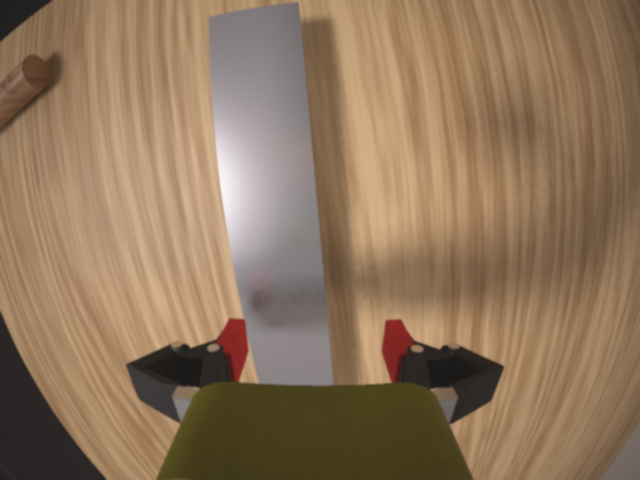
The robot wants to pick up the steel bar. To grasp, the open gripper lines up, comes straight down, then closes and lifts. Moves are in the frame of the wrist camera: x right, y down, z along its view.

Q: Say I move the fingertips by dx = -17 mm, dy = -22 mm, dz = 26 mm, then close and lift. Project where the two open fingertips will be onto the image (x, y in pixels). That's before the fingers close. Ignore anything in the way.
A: [227, 280] and [342, 282]

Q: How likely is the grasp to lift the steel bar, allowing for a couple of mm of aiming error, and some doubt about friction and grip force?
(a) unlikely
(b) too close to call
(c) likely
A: b
